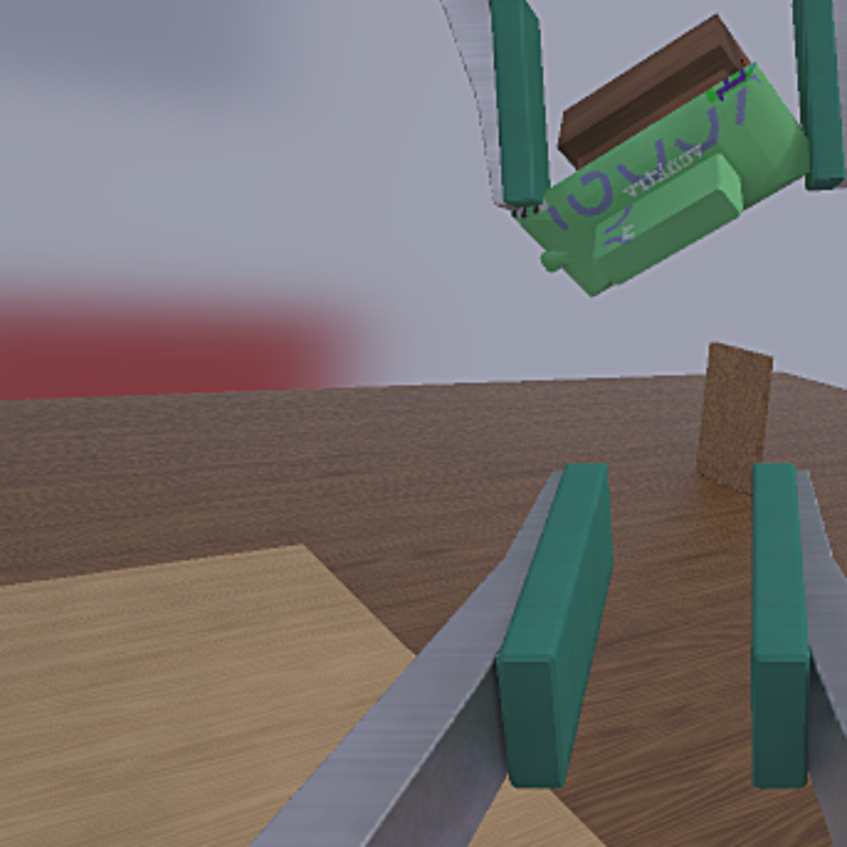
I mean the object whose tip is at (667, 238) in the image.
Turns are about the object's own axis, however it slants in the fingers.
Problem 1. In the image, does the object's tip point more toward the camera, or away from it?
Toward
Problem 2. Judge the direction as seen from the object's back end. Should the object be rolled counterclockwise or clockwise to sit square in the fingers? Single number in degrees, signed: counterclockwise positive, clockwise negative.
+30.2
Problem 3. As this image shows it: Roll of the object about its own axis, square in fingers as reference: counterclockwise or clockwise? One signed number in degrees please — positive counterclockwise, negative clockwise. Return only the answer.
+30.2
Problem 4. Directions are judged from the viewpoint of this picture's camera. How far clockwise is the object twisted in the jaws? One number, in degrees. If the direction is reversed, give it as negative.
-30.2
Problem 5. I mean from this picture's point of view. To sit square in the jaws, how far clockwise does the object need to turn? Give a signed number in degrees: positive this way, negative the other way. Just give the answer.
+30.2
